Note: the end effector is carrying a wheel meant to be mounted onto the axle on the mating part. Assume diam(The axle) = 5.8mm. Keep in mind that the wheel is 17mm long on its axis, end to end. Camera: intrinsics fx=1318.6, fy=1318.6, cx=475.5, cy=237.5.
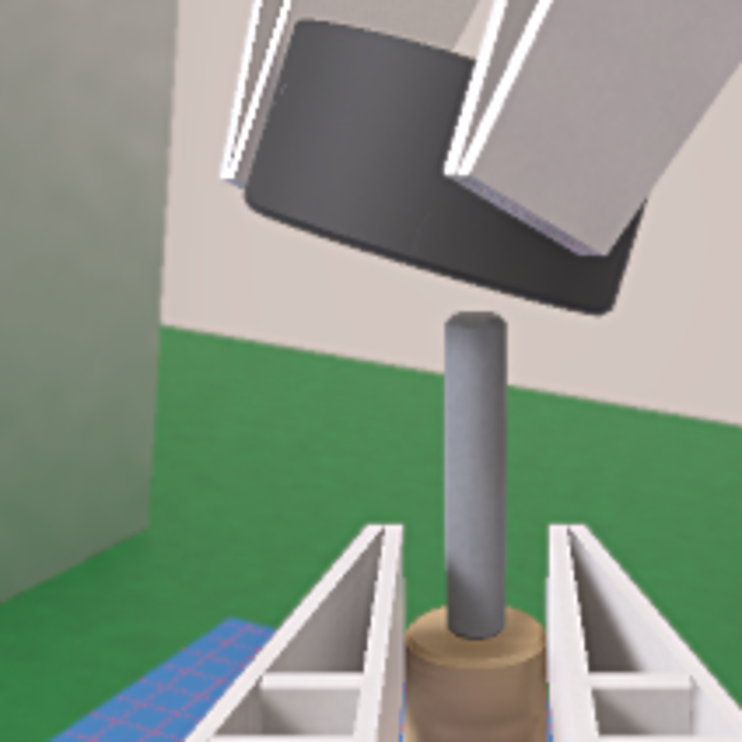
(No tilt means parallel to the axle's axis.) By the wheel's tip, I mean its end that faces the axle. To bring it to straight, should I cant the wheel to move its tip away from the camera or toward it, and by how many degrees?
Tip away from the camera, 5.9°
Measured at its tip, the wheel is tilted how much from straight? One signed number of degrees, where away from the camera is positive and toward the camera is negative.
-5.9°
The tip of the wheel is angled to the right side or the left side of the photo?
It is angled to the left side.
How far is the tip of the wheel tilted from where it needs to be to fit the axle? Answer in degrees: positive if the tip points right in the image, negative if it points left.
-17.1°
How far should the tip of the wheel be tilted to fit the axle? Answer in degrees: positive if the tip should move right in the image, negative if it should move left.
+17.1°
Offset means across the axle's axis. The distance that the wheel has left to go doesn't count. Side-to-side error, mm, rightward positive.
-4.5 mm
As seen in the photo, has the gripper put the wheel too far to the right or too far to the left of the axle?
It has put it too far to the left.
